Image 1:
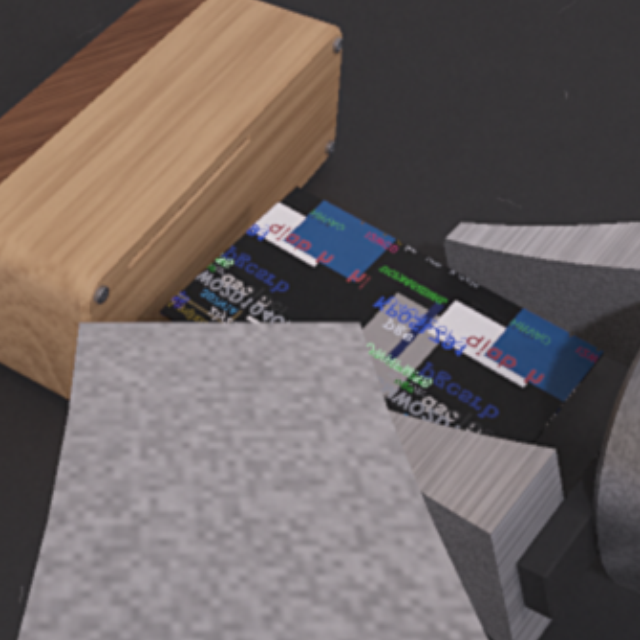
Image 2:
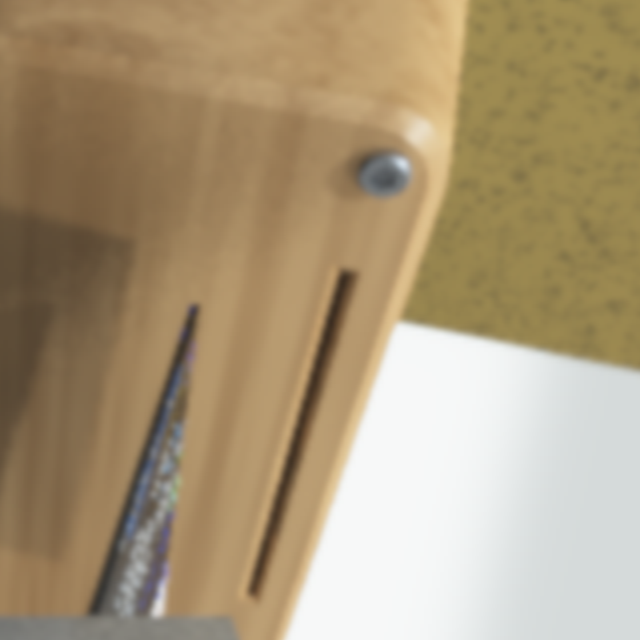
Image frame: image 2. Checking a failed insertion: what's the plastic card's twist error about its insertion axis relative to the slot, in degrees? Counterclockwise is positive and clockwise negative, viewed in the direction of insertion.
3°
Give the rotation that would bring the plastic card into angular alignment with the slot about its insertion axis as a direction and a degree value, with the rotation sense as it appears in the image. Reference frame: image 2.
clockwise 3 deg
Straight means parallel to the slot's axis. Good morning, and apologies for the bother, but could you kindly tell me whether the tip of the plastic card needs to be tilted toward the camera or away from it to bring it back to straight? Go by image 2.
Toward
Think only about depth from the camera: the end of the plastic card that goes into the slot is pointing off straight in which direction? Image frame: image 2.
Away from the camera
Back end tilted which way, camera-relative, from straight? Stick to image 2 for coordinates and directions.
Toward the camera.
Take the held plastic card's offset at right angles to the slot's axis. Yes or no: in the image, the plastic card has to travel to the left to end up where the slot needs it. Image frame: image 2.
No
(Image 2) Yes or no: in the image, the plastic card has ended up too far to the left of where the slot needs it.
Yes
